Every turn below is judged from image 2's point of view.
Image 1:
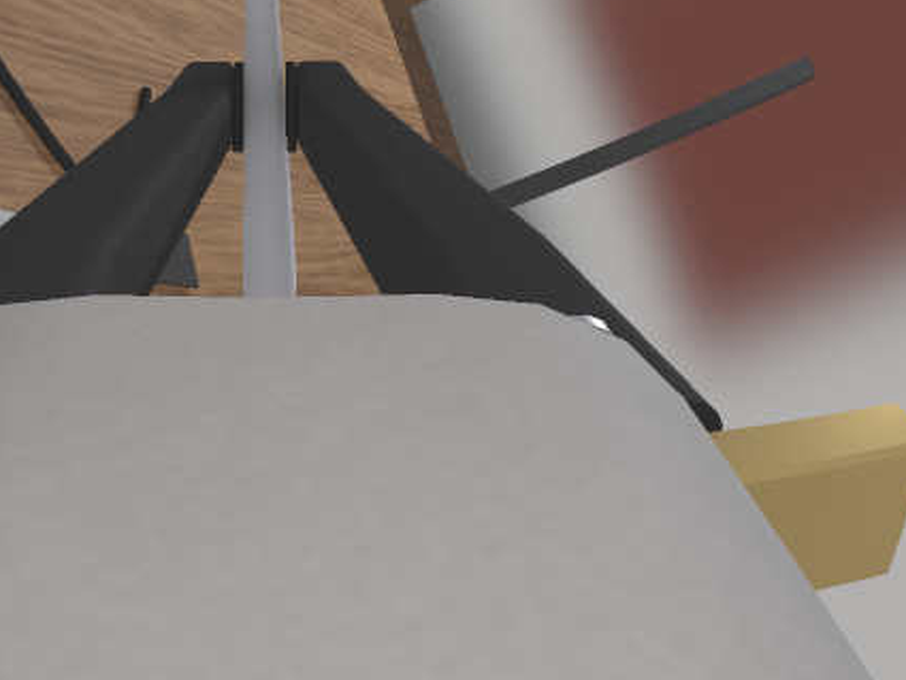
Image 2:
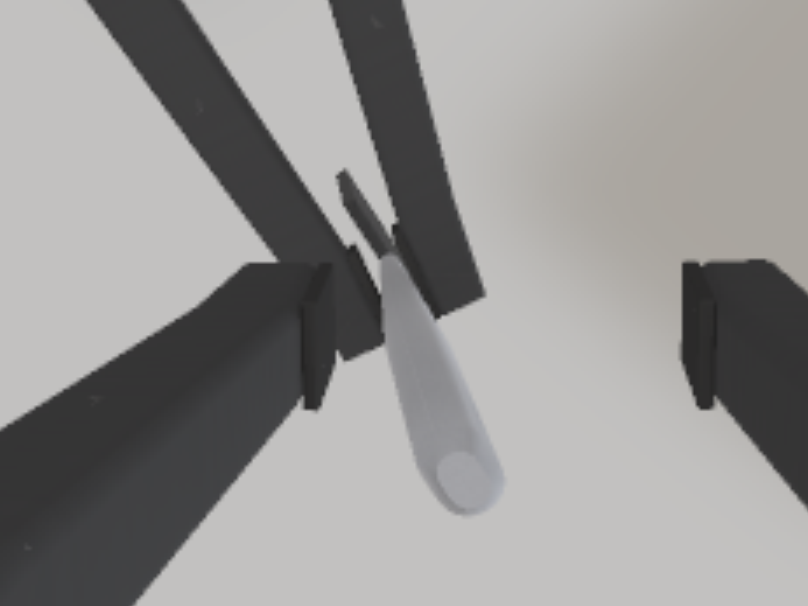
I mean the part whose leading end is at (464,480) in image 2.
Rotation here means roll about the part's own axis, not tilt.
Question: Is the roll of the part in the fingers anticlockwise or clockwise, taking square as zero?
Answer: anticlockwise
